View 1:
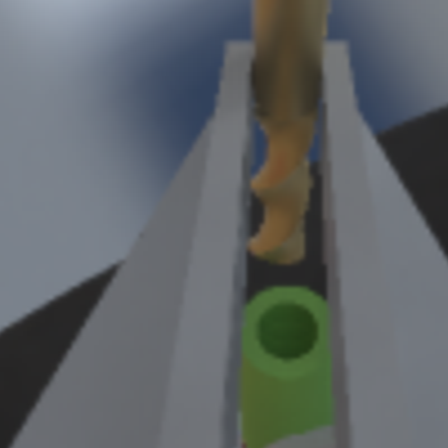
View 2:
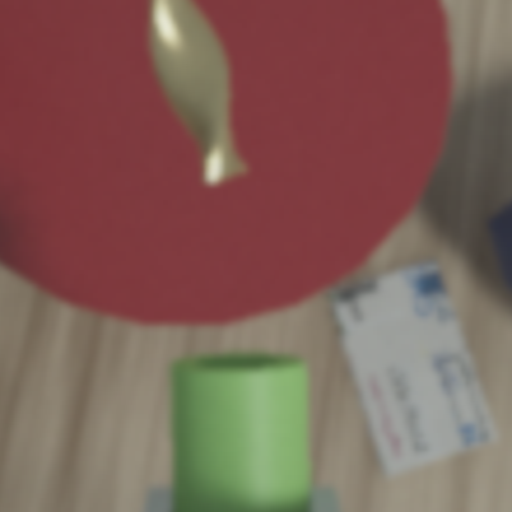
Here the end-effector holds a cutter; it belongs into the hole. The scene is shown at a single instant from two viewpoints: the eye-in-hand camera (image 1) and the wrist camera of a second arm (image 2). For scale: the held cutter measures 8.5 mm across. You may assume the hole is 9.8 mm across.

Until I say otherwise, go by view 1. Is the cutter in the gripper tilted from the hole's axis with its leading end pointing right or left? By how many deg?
Left, 2 degrees
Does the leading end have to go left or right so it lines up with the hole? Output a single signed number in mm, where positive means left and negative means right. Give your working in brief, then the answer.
Leading end at (275, 249), hole at (287, 330)
Gap along the axis ≈ 21.1 mm
Pushed straight in, it lands at (275, 340)
Its miss has a component of 11.7 px left
Scale that way ≈ 6.38 px/mm
Offset = 11.7 / 6.38 = 1.8 mm
Answer: -1.8
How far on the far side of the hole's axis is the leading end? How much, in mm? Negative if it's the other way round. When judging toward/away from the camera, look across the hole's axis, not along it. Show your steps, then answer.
View 1: leading end at (275, 249), hole at (287, 330)
View 2: leading end at (225, 176), hole at (237, 361)
Let g be the gap along the axis, d the offset away from view 1's camera, and s the offset to the right in view 1
s ≈ -1.8 mm
In view 1 it looks 10.6 mm out along the axis: 0.57 g + 0.82 d + 0.01 s = 10.6
In view 2 it looks 21.2 mm out along the axis: 0.99 g - 0.04 d - 0.14 s = 21.2
Solving: g = 21.1 mm, d = -1.7 mm
Answer: -1.7
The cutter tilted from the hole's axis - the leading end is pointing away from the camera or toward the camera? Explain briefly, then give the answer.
If it were straight, the cutter would be seen about 38° from end-on
It's seen about 21° from end-on
Its back end leans 38 - 21 = 17° toward the camera, so its leading end points away from the camera
Answer: Away
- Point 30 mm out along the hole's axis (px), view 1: (288, 198)
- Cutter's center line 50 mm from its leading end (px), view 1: (285, 88)
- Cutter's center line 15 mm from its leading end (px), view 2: (188, 57)
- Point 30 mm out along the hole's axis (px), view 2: (232, 100)
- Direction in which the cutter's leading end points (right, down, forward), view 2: [0.30, 0.94, -0.18]
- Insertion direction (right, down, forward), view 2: [0.02, 0.99, -0.12]
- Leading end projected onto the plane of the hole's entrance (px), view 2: (228, 359)
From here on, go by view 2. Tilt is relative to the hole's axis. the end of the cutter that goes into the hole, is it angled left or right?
right
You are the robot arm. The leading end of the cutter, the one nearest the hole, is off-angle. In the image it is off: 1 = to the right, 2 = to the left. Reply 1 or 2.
1
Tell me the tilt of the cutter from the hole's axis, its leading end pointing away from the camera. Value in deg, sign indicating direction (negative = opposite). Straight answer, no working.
-4
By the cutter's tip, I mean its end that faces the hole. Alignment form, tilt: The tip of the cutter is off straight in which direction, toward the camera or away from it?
The tip is off straight by 4° toward the camera.
